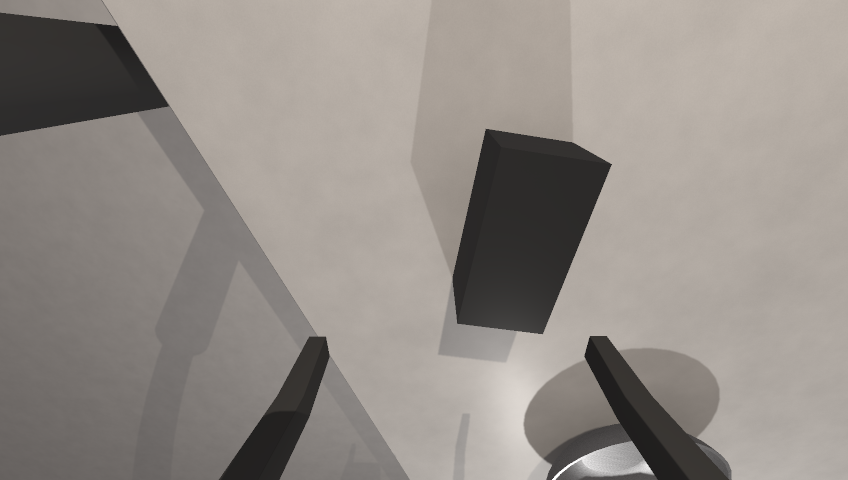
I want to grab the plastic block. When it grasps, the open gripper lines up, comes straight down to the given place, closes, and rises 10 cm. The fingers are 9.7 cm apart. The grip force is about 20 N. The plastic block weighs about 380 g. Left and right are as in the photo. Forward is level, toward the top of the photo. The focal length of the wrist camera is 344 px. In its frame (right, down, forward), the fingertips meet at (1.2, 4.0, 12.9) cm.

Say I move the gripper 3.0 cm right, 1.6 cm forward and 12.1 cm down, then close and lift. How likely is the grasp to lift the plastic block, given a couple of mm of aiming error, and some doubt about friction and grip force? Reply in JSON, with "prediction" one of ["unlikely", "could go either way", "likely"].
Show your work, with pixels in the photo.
Open fingertips: (416, 195) and (563, 194)
Their height above the table: 2.5 cm
Way in: a finger hits the plastic block at (579, 220).
Answer: {"prediction": "unlikely"}

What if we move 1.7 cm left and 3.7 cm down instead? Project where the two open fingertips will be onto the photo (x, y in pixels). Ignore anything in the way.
(311, 289) and (517, 288)

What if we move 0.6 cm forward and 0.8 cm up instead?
(319, 351) and (600, 351)

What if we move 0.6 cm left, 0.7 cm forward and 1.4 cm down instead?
(319, 306) and (559, 306)

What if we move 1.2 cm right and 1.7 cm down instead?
(367, 317) and (600, 317)

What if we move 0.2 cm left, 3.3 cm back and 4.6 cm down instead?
(354, 329) and (534, 329)

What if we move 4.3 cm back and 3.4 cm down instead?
(355, 359) and (541, 359)

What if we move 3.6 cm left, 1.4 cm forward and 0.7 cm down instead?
(232, 306) and (490, 305)
